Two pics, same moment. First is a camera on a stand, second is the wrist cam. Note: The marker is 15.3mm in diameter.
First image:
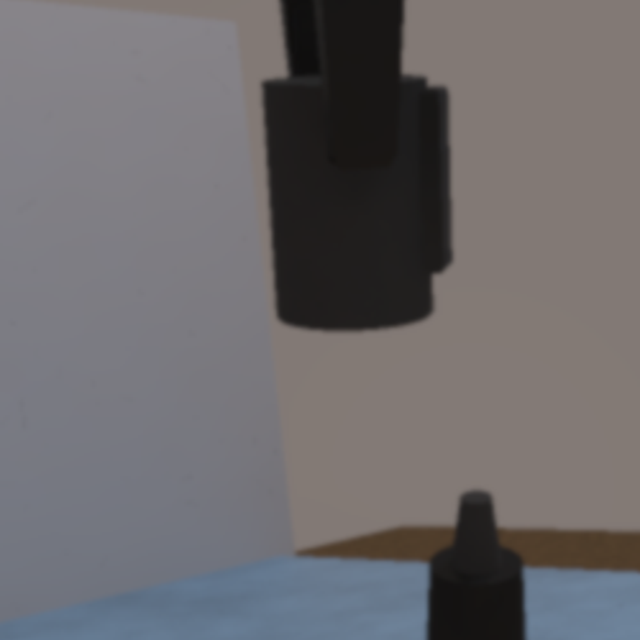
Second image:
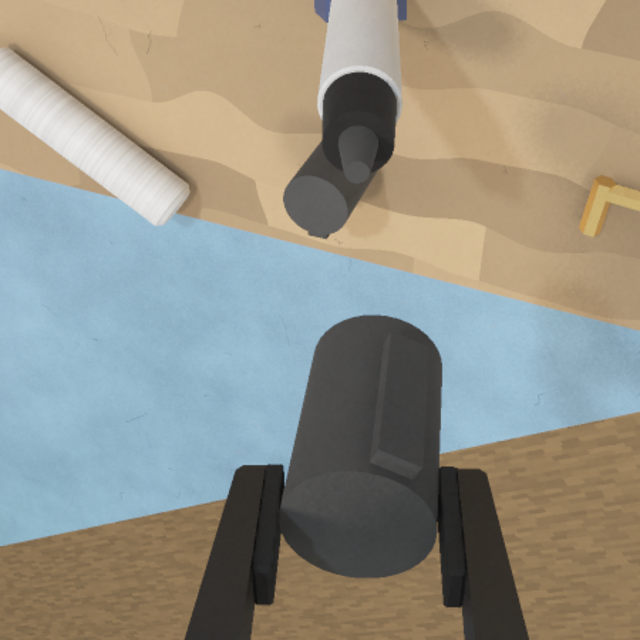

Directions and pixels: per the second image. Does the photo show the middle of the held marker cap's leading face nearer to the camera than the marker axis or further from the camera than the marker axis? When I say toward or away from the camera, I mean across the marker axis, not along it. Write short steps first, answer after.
The second image: leading end at [377, 364], marker at [357, 172]
The first image: leading end at [355, 314], marker at [476, 496]
Let g be the gap along the axis, d the offset away from the second image's camera, and s the offset to the right in the second image
s ≈ 4.1 mm
In the second image it looks 30.0 mm out along the axis: 0.52 g + 0.85 d - 0.02 s = 30.0
In the first image it looks 23.7 mm out along the axis: 0.91 g - 0.1 d - 0.39 s = 23.7
Solving: g = 29.7 mm, d = 17.2 mm
So: Further

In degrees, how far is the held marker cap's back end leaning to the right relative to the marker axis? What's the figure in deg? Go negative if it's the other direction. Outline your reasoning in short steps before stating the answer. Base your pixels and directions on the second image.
Leading end at [377, 364]
20 mm back along its center line: [364, 466]
If it were straight, that would be at [377, 467]
The difference has a component of 12.8 px to the left
At about 7.28 px/mm, that's 12.8 / 7.28 = 1.8 mm
Its back end leans asin(1.8 / 20) = 5° that way, so its leading end points to the right
So: -5

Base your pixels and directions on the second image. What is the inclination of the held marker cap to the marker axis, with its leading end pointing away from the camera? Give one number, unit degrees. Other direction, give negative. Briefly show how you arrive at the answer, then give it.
If it were straight, the held marker cap would be seen about 43° from end-on
It's seen about 43° from end-on
Its back end leans 43 - 43 = 0°
So: 0

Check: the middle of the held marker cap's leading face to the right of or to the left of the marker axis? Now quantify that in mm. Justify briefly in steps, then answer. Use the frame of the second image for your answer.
Leading end at [377, 364], marker at [357, 172]
Gap along the axis ≈ 29.6 mm
Pushed straight on, it lands at [377, 251]
Its miss has a component of 22.2 px to the right
Scale that way ≈ 5.48 px/mm
Offset = 22.2 / 5.48 = 4.1 mm
So: 4.1 mm right
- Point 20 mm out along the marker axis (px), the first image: [476, 363]
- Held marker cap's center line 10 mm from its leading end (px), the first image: [351, 237]
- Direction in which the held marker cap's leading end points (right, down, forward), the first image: [0.02, 0.95, 0.32]
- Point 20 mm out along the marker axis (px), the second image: [354, 238]
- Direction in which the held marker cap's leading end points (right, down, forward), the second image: [0.09, -0.47, 0.88]
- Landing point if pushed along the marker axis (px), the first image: [362, 521]
